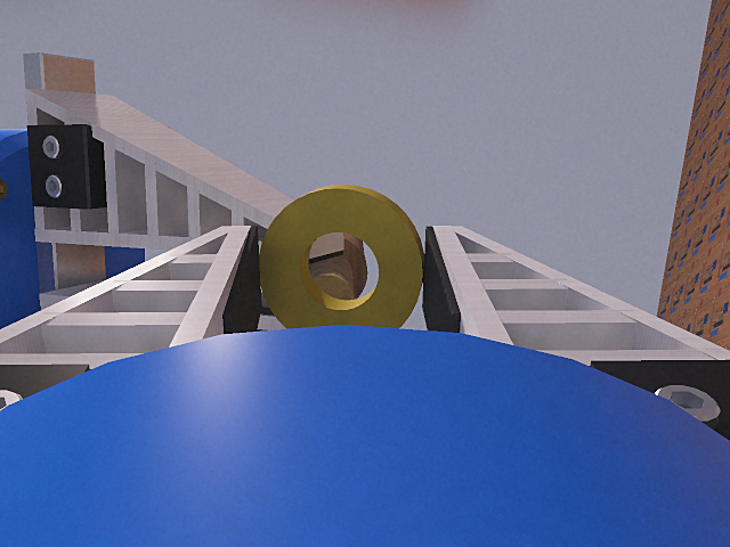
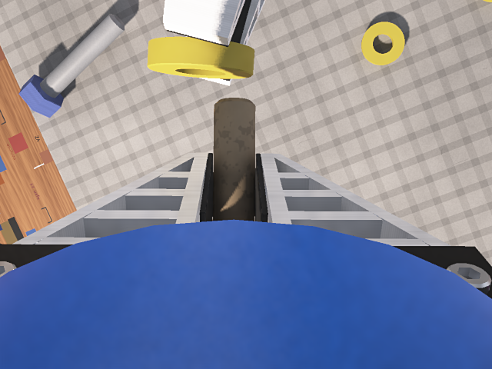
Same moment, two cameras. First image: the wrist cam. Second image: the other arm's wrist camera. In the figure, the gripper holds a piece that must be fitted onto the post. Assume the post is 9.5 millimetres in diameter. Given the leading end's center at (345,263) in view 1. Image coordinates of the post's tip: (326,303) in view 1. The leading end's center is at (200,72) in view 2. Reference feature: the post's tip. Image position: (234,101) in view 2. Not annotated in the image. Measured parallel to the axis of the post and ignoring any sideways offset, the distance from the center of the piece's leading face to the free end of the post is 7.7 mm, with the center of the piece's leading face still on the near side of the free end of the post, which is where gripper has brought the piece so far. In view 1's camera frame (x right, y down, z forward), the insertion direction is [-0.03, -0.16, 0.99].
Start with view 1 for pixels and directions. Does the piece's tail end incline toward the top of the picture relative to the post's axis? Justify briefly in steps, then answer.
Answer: Leading end at (345,263)
10 mm back along its center line: (333,278)
If it were straight, that would be at (346,274)
The difference has a component of 3.9 px toward the bottom of the picture
At about 6.89 px/mm, that's 3.9 / 6.89 = 0.6 mm
Its tail end leans asin(0.6 / 10) = 3° that way, so its leading end points toward the top of the picture
Answer: No
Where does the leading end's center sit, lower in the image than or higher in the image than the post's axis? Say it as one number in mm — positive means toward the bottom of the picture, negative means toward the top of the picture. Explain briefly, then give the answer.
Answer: Leading end at (345,263), post at (326,303)
Gap along the axis ≈ 7.7 mm
Pushed straight on, it lands at (345,256)
Its miss has a component of 47.5 px toward the top of the picture
Scale that way ≈ 5.88 px/mm
Offset = 47.5 / 5.88 = 8.1 mm
Answer: -8.1
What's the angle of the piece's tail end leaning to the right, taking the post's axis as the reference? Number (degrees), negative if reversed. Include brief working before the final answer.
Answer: Leading end at (345,263)
10 mm back along its center line: (333,278)
If it were straight, that would be at (346,274)
The difference has a component of 12.1 px to the left
At about 7.01 px/mm, that's 12.1 / 7.01 = 1.7 mm
Its tail end leans asin(1.7 / 10) = 10° that way, so its leading end points to the right
Answer: -10
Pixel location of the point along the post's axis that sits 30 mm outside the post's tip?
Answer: (322,353)
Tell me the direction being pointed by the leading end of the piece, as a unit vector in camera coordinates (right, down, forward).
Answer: [0.15, -0.21, 0.97]
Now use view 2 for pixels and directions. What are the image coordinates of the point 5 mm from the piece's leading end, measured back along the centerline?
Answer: (201,50)
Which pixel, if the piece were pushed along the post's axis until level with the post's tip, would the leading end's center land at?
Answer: (200,104)
